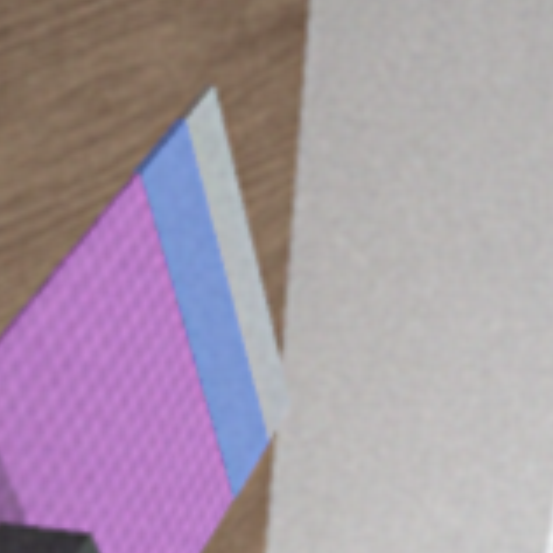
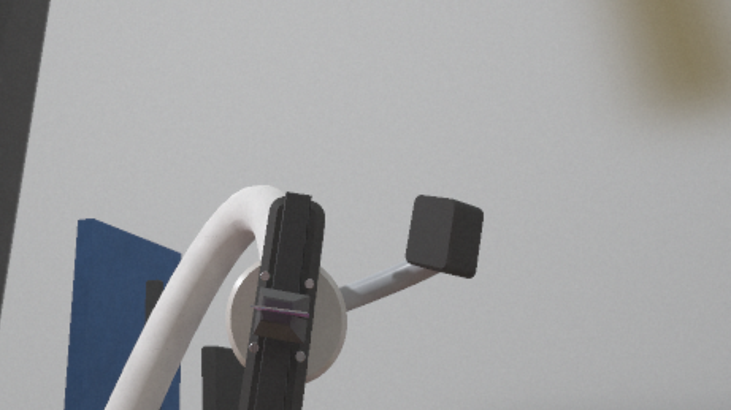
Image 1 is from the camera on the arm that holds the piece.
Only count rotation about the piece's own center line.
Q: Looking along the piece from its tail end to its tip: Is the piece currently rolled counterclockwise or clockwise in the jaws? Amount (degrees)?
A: 3° clockwise
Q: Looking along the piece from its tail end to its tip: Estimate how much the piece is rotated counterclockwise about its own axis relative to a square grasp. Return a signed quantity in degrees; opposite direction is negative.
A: -3
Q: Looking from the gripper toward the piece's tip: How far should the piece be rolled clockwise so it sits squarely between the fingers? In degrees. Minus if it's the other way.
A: -3
